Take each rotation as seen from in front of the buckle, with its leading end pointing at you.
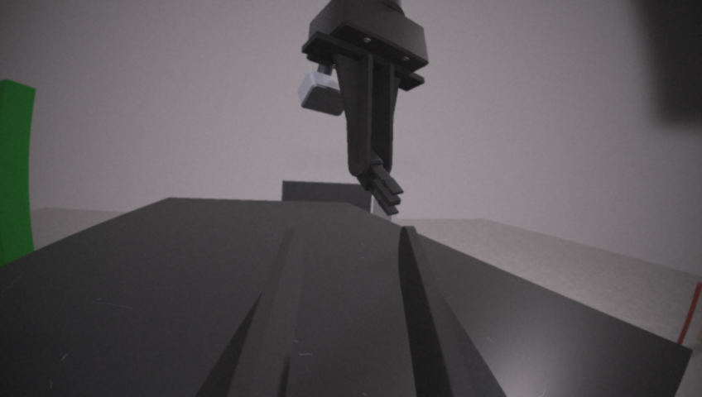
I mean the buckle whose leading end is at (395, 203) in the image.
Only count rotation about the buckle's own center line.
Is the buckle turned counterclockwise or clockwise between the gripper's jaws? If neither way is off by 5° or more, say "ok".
Counterclockwise
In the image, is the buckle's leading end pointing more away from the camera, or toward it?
Toward
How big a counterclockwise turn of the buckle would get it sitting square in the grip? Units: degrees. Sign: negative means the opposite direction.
-20
